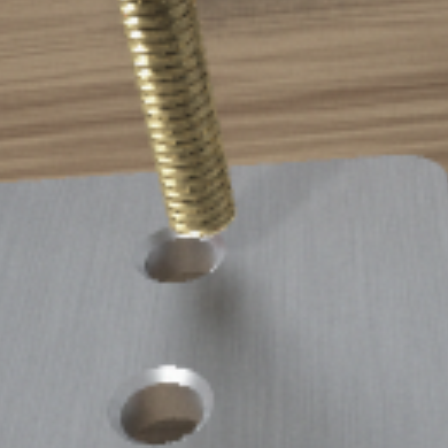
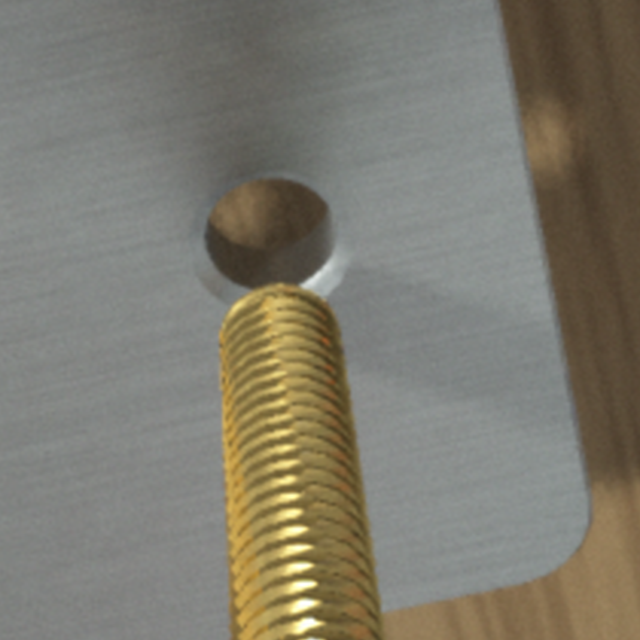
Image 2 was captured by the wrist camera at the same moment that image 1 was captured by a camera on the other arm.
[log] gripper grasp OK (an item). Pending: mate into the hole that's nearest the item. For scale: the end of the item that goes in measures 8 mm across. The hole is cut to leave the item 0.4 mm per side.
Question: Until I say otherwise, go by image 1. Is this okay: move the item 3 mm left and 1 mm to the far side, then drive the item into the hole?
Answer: Not yet. Swing the item's rear end 2.2° right, pivoting on its tip. Then make that move, and slide it straight in.
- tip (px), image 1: (203, 218)
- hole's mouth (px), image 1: (179, 252)
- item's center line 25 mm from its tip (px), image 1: (161, 22)
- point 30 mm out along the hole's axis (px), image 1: (137, 24)
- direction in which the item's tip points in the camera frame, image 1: [0.11, 0.81, 0.58]
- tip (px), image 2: (280, 334)
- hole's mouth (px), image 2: (271, 244)
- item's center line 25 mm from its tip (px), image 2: (302, 582)
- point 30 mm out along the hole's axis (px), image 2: (298, 542)
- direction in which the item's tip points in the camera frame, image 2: [-0.06, -0.41, 0.91]
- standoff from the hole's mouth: 5 mm
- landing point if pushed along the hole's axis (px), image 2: (276, 290)
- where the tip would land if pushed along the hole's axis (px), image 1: (209, 253)
